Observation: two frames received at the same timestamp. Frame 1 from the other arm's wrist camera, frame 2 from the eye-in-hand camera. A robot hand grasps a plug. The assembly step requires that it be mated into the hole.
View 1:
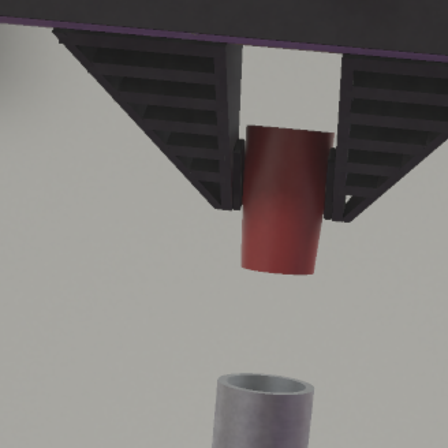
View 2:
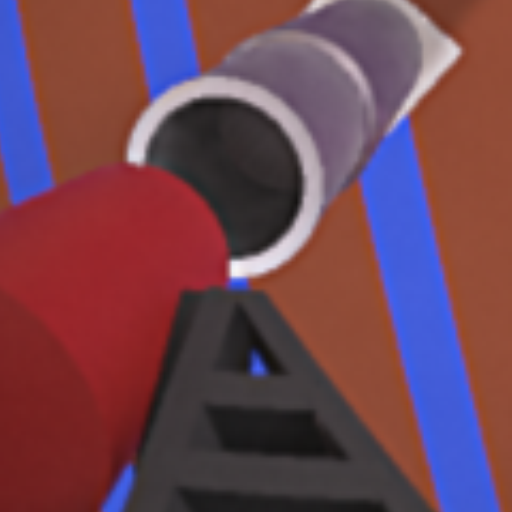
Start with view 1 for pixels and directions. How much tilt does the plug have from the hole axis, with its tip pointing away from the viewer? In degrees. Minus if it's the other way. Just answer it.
0
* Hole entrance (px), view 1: [266, 383]
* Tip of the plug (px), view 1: [277, 269]
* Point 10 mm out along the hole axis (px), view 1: [270, 342]
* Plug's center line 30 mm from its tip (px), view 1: [289, 138]
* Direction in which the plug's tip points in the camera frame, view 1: [-0.09, 0.96, 0.28]
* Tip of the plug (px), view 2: [137, 257]
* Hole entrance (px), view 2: [221, 179]
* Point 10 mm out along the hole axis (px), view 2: [195, 203]
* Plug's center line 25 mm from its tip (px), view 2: [9, 374]
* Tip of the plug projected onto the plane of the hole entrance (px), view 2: [222, 180]
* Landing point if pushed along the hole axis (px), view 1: [266, 383]
